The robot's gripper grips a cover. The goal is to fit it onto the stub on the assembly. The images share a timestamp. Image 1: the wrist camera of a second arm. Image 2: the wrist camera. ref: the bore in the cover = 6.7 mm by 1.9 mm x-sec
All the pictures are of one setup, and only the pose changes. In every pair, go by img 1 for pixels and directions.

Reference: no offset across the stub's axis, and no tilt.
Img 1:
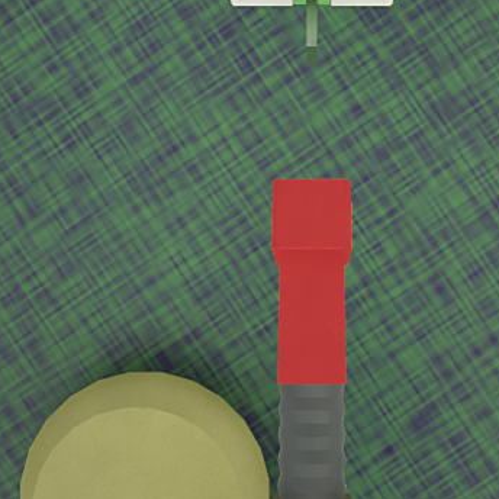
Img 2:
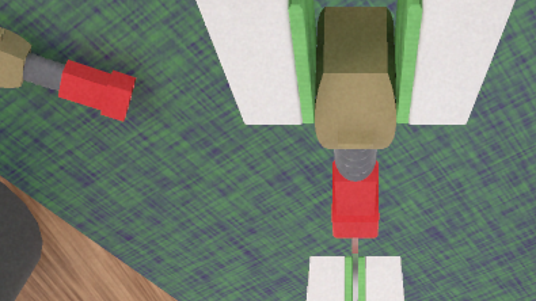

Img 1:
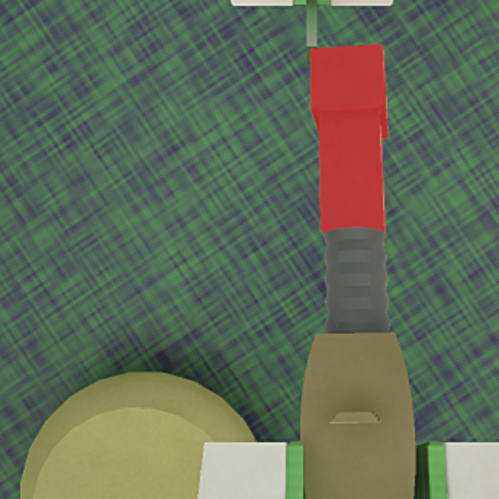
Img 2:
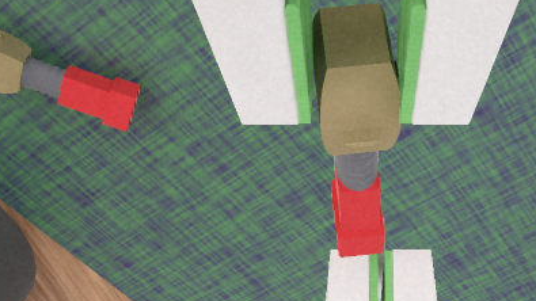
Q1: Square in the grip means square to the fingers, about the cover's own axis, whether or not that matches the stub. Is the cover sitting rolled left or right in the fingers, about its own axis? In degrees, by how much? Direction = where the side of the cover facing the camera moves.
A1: left, 7 degrees

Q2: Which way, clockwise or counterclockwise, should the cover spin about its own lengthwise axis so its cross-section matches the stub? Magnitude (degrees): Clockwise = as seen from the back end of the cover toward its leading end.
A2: clockwise, 7 degrees

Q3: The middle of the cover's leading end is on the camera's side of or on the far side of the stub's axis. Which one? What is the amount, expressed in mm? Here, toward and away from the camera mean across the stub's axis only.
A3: far side, 0.3 mm

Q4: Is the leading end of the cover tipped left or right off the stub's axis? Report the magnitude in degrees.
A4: left, 1 degree
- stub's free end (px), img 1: [311, 55]
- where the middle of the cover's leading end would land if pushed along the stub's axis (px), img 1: [349, 56]
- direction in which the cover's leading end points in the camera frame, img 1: [-0.01, -0.94, 0.34]

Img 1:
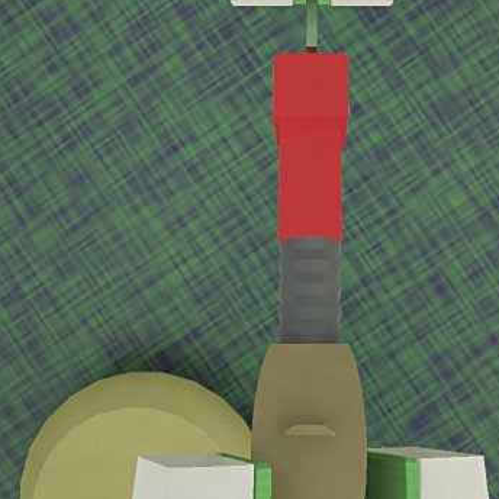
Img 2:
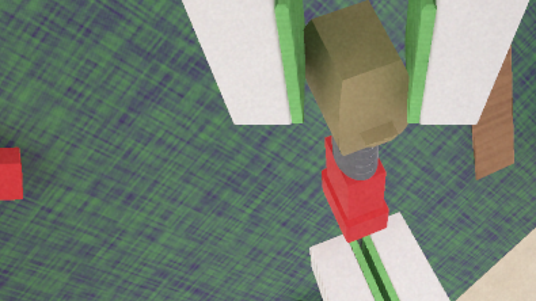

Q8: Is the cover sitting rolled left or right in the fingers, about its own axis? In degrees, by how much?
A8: left, 23 degrees

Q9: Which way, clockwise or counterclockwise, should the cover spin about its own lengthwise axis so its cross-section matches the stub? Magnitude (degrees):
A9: 0 degrees

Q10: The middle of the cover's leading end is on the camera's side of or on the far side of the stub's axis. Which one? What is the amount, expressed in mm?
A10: camera's side, 0.2 mm

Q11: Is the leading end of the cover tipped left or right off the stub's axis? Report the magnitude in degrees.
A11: 0 degrees
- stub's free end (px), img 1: [311, 55]
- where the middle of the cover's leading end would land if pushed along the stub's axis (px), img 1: [310, 55]
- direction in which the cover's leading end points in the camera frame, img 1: [0.00, -0.94, 0.34]

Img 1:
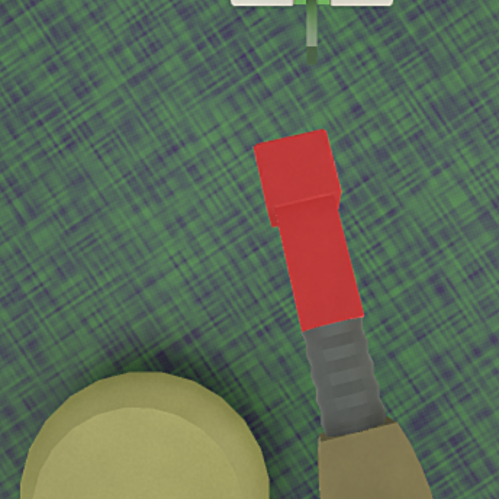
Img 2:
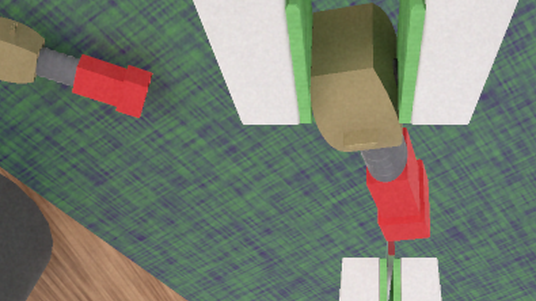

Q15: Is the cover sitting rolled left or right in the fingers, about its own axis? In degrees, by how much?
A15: 0 degrees

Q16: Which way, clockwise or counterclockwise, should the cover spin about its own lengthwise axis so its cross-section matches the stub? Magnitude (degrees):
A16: 0 degrees

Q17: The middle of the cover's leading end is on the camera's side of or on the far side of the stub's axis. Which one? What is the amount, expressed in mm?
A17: far side, 2.4 mm

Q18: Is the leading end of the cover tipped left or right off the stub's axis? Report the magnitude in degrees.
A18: left, 13 degrees
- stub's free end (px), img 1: [311, 55]
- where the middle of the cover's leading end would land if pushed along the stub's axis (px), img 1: [291, 62]
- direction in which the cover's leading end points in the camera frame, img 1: [-0.23, -0.92, 0.31]
